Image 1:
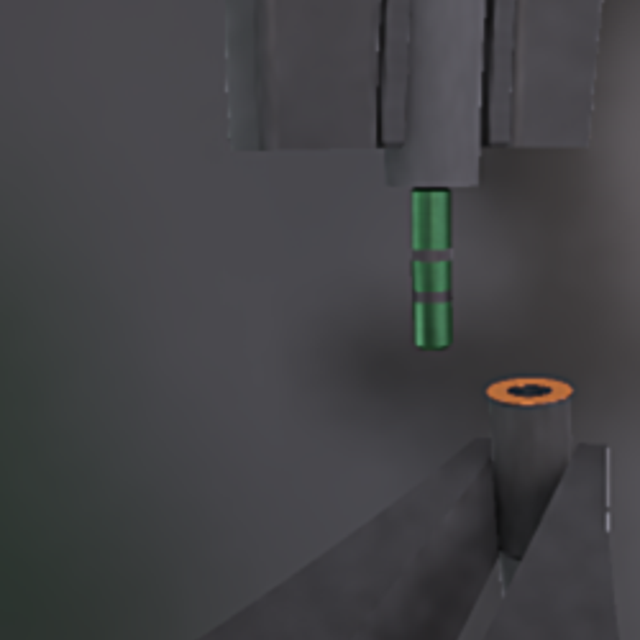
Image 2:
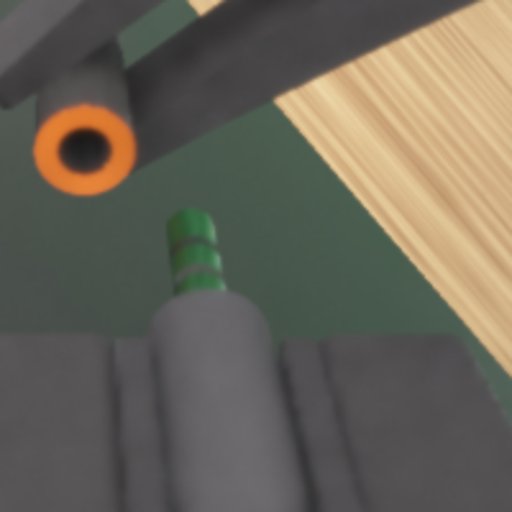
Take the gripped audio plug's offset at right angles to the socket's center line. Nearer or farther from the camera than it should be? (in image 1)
nearer
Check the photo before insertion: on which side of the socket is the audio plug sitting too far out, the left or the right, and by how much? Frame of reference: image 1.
The left, 8.4 mm
